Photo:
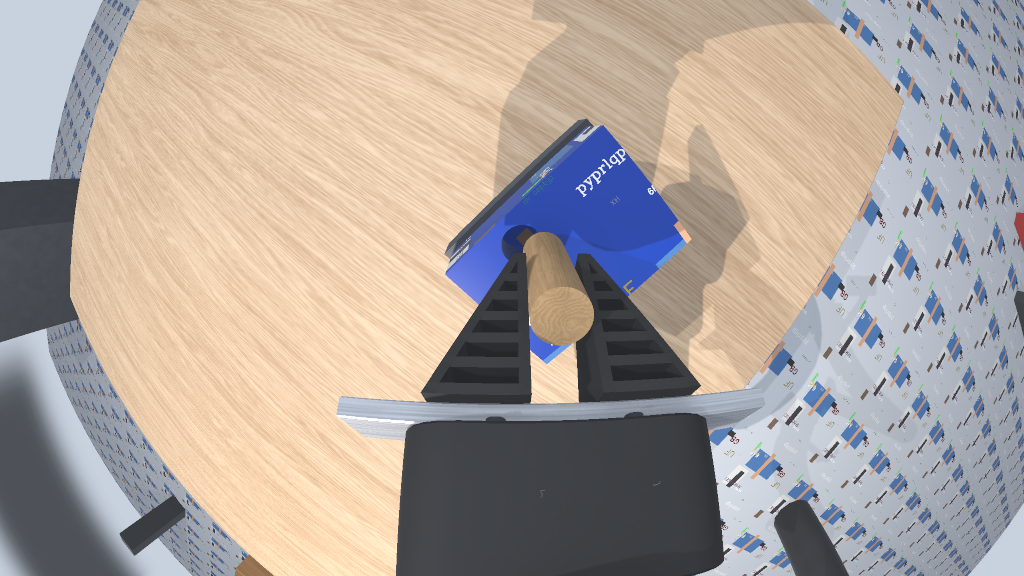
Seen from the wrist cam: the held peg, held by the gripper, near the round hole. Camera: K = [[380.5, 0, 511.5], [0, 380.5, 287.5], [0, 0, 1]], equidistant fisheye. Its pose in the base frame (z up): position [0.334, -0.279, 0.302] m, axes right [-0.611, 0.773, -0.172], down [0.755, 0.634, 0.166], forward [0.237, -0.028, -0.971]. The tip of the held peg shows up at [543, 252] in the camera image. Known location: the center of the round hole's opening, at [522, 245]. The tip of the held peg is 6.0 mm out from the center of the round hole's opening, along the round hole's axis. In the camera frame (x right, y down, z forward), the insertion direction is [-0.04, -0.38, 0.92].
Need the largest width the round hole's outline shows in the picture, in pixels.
42 px

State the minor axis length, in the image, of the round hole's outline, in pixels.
40 px

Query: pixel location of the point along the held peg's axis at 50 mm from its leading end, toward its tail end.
[557, 300]

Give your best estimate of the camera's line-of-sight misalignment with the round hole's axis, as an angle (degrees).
17°

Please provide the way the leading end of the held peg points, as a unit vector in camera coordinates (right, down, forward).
[0.00, -0.37, 0.93]

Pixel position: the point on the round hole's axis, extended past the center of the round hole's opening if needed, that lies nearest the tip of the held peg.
[523, 249]

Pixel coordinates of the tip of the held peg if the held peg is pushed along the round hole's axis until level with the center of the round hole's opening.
[542, 247]

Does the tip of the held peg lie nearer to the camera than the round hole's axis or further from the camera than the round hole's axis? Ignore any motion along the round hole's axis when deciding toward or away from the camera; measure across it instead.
further

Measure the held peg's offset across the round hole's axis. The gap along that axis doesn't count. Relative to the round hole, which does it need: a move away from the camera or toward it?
toward

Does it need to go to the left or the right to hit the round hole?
left

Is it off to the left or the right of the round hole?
right

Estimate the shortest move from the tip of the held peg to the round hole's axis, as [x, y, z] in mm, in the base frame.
[4.2, -7.3, 2.1]

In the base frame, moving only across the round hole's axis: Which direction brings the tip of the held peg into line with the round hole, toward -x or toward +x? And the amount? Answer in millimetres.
+x, 4.2 mm

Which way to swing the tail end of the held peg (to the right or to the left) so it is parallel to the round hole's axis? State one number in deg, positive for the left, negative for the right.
-2

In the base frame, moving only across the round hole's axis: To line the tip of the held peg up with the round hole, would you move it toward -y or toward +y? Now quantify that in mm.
-y, 7.3 mm

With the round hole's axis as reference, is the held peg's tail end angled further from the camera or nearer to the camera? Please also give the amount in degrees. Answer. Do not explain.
nearer, 2°

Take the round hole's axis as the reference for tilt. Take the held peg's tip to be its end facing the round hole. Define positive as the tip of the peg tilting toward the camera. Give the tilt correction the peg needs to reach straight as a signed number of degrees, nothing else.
2

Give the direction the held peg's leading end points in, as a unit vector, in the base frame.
[-0.06, -0.26, -0.96]
